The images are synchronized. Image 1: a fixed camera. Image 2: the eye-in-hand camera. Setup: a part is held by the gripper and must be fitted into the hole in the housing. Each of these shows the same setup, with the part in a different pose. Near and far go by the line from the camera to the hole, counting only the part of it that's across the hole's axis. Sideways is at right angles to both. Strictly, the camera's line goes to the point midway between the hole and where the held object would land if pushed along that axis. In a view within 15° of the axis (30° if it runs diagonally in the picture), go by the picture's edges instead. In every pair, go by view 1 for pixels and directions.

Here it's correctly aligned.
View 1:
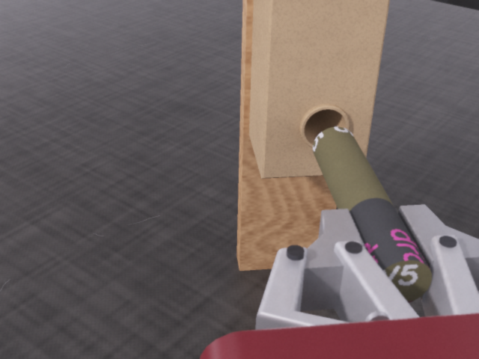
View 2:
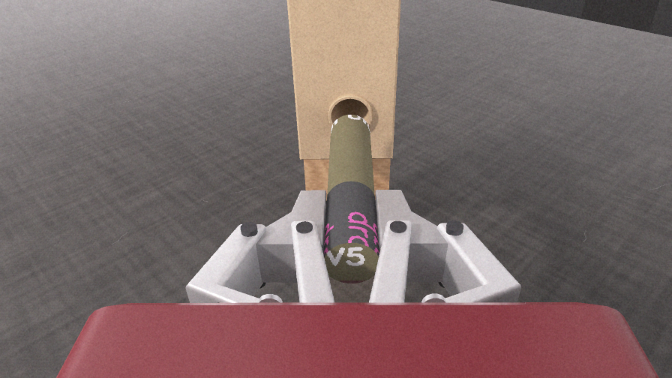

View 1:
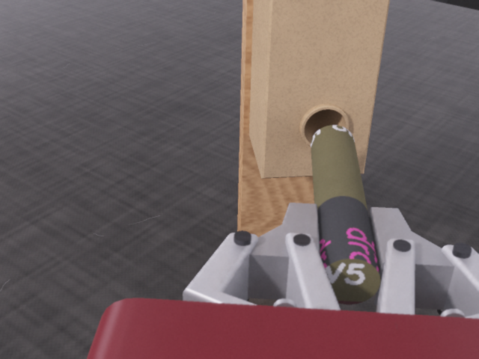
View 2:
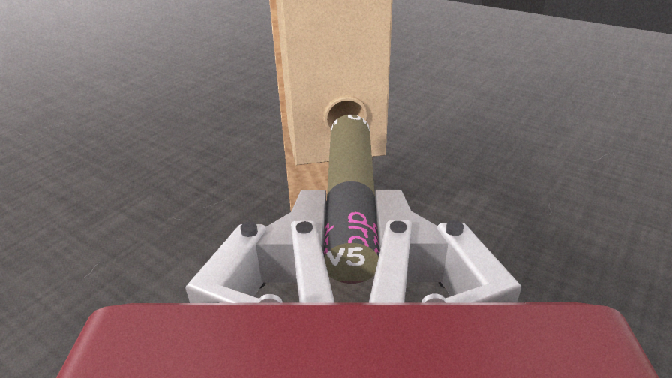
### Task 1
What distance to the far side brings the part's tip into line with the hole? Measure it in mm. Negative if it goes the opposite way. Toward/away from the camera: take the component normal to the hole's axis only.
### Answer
+2
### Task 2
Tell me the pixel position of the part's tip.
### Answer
(332, 144)

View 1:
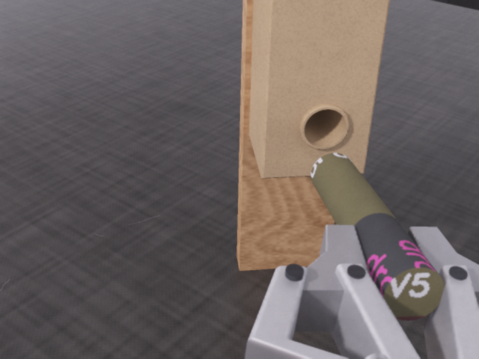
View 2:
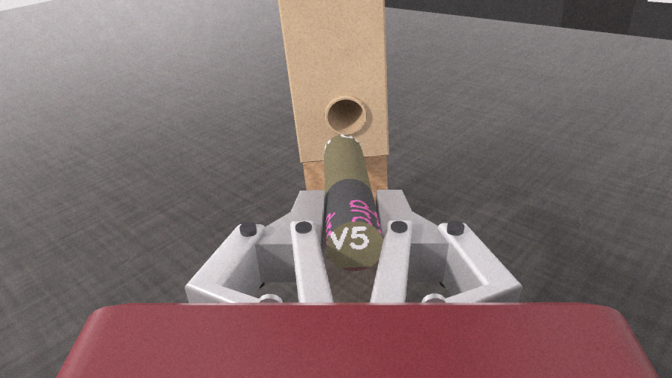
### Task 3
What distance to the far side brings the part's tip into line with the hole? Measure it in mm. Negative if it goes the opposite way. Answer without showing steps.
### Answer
-3
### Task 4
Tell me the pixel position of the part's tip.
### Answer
(332, 173)

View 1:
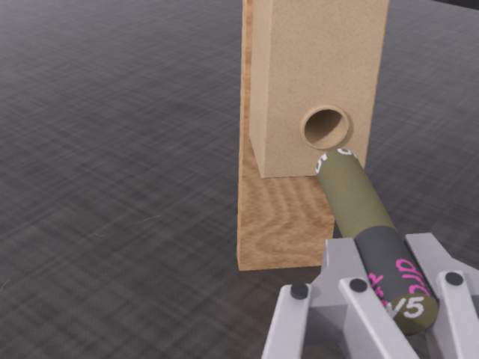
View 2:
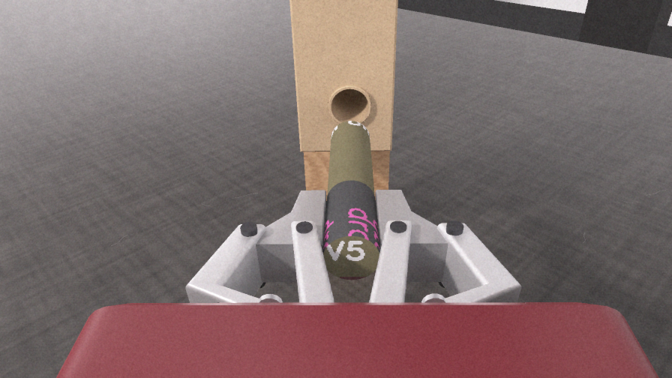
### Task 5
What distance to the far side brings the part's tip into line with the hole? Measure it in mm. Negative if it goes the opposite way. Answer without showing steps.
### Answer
-5
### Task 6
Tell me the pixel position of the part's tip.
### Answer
(337, 167)

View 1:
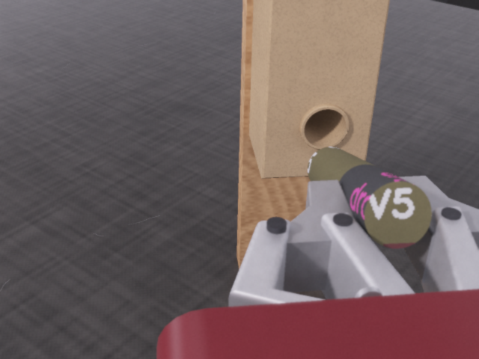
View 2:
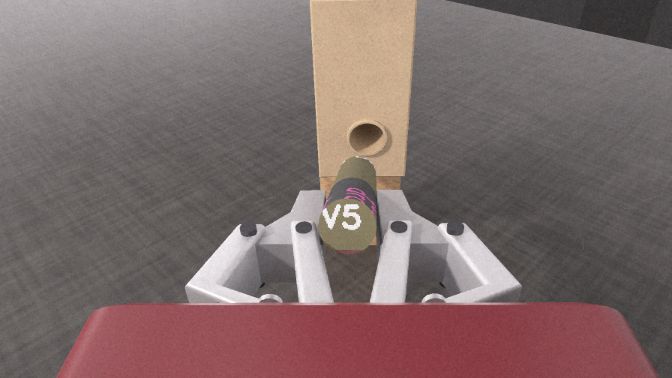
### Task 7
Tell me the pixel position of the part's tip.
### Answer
(330, 169)
